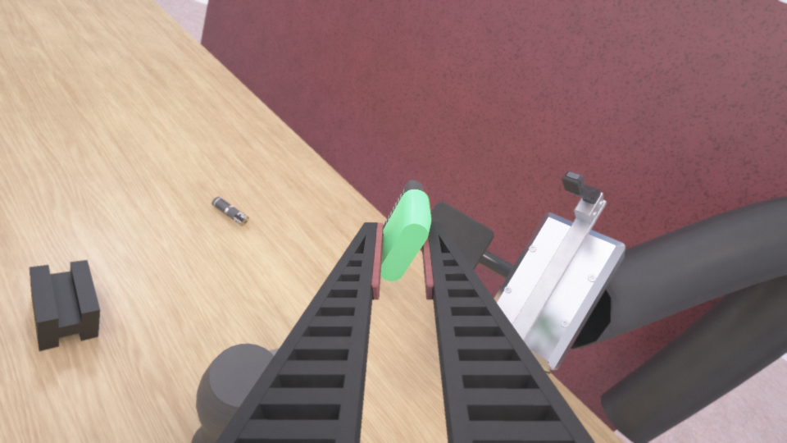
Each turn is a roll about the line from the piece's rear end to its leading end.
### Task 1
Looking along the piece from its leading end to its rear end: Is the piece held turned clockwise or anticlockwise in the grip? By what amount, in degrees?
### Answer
27° anticlockwise
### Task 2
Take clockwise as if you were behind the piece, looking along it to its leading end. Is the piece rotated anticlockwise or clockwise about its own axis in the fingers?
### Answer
Clockwise
